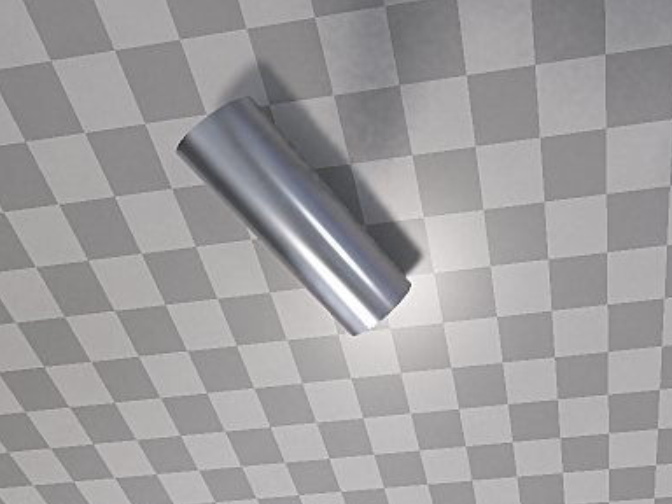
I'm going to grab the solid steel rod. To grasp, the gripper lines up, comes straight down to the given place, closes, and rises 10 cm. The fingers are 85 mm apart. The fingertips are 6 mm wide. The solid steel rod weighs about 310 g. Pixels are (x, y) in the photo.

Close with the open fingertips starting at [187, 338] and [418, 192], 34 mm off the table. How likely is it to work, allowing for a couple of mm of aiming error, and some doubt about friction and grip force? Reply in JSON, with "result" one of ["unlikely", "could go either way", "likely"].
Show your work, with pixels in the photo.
Way in: clear.
Between the pads: nothing. They close 7 mm short of it.
Answer: {"result": "unlikely"}
